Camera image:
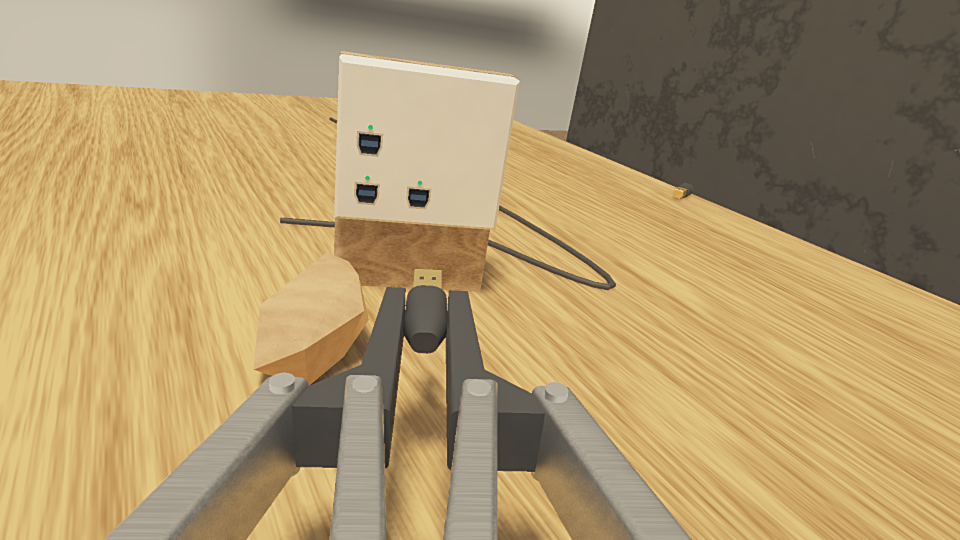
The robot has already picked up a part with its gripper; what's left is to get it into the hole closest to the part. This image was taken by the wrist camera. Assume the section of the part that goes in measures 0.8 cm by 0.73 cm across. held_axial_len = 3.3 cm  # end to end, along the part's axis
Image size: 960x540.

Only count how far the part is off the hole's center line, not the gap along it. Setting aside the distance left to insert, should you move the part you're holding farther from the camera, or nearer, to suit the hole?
Nearer
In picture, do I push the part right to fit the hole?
Yes
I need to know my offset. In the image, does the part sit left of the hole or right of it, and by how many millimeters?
Left of it, 1.4 mm
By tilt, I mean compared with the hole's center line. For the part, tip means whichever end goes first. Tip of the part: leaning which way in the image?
Right
